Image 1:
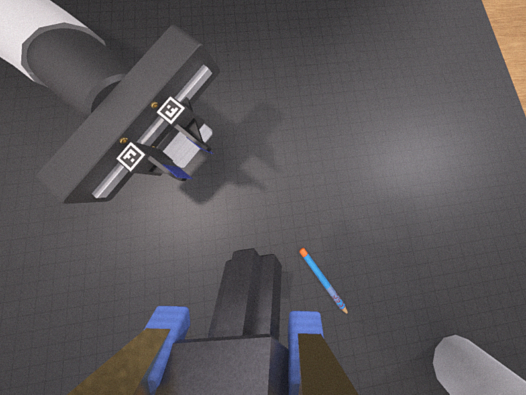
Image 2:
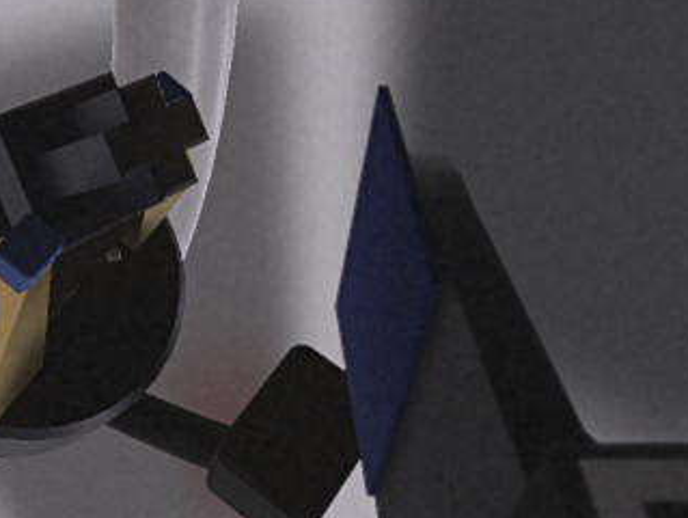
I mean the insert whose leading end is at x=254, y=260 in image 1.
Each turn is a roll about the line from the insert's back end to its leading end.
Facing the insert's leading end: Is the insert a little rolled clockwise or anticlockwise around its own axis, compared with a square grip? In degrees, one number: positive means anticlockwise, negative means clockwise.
-20
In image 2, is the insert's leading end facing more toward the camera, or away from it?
Toward
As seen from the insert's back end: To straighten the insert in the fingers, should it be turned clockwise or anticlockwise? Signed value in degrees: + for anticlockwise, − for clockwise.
-20
